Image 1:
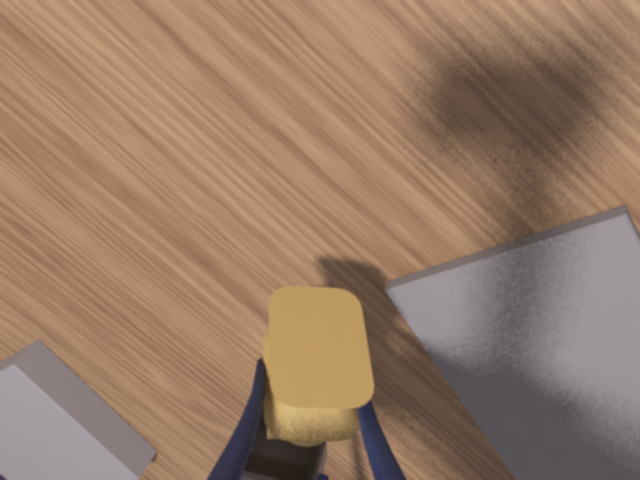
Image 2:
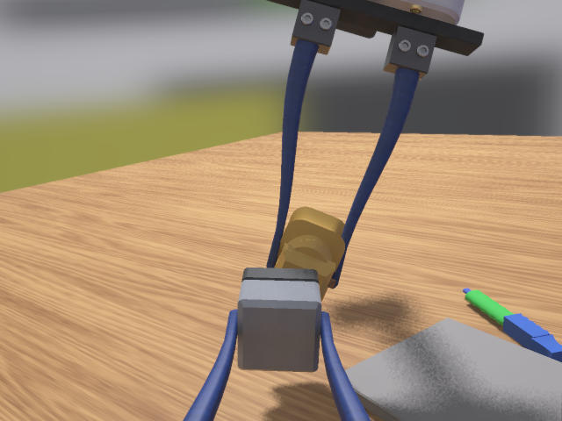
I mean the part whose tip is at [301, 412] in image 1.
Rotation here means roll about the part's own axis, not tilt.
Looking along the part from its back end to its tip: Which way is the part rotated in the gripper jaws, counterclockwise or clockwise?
Counterclockwise

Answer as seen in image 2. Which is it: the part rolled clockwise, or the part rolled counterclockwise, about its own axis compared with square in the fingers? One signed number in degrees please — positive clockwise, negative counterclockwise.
5
